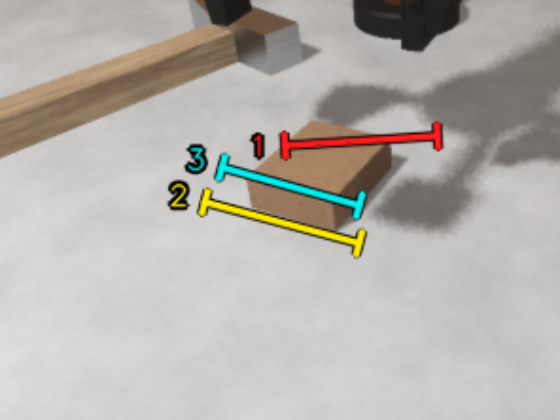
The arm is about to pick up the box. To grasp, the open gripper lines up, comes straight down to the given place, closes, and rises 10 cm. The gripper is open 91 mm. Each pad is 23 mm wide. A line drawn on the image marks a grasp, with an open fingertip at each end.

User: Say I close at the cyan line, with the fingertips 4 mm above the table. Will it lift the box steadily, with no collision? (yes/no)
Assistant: yes
